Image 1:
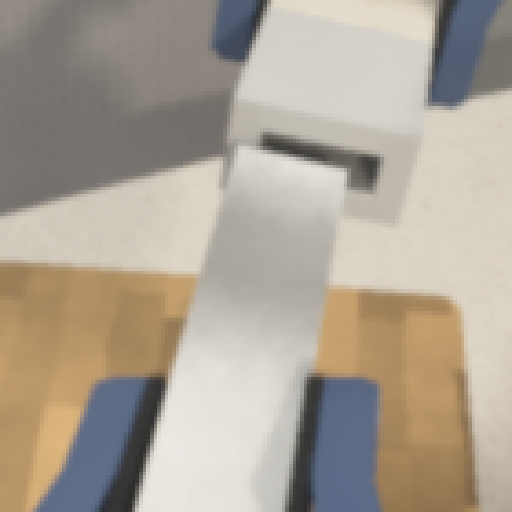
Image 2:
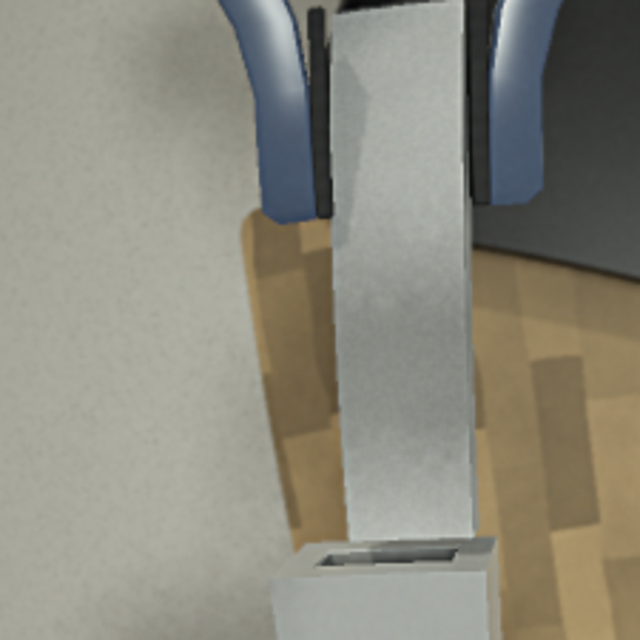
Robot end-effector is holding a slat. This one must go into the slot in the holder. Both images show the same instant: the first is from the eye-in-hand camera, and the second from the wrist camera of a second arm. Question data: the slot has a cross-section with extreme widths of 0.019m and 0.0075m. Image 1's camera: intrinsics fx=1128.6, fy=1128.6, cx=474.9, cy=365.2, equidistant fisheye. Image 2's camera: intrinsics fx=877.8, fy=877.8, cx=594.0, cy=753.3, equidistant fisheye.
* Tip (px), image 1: (290, 171)
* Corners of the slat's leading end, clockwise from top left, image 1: (238, 143), (348, 169), (340, 198), (232, 173)
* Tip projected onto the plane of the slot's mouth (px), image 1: (292, 161)
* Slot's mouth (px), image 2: (387, 555)
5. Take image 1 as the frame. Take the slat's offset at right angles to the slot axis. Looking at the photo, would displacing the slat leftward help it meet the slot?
No
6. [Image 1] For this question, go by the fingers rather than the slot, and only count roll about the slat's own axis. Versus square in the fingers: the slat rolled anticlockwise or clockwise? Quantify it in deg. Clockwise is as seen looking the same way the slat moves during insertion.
16° clockwise
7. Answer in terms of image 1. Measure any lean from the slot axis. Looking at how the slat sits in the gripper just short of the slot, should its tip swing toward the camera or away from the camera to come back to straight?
Its tip should swing 2° away from the camera.
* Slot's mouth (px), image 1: (317, 164)
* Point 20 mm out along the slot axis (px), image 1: (300, 244)
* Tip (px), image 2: (414, 535)
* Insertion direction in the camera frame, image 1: [0.02, -0.71, 0.70]
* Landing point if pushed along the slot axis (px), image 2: (416, 553)
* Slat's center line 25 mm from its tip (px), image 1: (264, 280)
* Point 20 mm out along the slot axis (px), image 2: (377, 414)
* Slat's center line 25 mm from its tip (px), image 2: (405, 357)
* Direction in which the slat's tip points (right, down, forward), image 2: [0.00, 0.89, 0.45]
